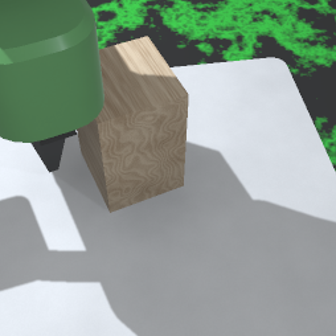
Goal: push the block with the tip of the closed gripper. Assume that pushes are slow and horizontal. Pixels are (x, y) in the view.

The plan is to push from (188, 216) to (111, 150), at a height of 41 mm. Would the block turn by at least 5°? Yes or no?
Yes
